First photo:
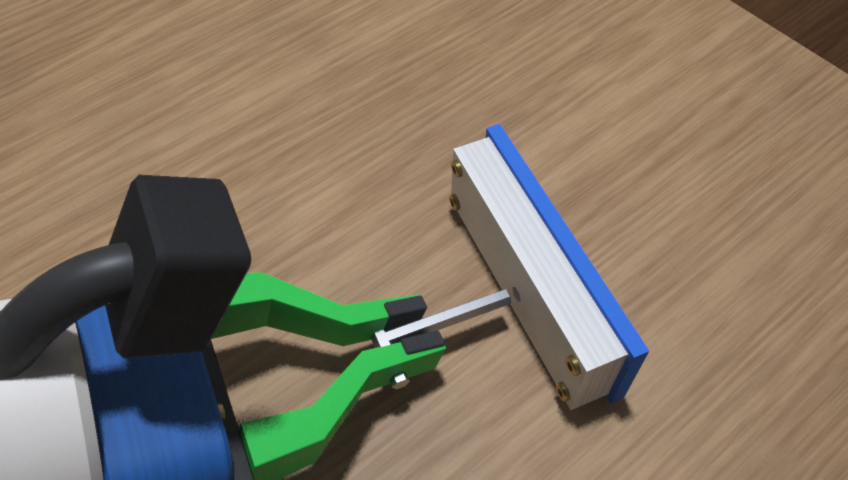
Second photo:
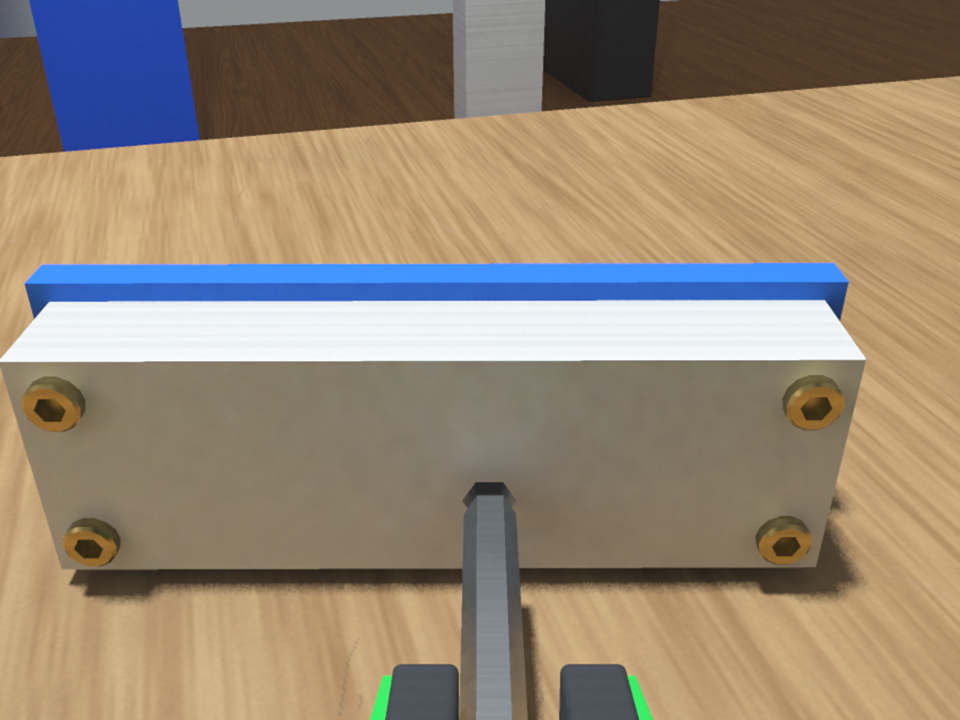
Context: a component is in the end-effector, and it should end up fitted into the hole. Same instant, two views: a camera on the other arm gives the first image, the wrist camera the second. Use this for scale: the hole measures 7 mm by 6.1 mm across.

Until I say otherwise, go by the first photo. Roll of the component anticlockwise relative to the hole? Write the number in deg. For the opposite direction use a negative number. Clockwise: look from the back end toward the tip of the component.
0.0
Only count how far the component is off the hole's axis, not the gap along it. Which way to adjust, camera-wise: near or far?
Far.
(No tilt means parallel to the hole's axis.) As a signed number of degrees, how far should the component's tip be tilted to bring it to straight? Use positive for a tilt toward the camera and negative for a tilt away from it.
+2.0°
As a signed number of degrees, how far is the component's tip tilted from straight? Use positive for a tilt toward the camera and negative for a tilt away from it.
-2.0°
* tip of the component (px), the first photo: (507, 296)
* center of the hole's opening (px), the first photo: (516, 294)
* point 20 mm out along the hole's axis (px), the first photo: (467, 313)
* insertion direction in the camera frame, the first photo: [0.92, -0.33, 0.22]
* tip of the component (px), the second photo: (489, 512)
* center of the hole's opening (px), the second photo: (489, 500)
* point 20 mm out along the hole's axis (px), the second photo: (491, 616)
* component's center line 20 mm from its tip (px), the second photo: (491, 628)
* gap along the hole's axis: 4 mm
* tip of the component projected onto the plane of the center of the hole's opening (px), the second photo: (489, 493)
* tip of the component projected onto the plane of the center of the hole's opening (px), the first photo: (516, 292)
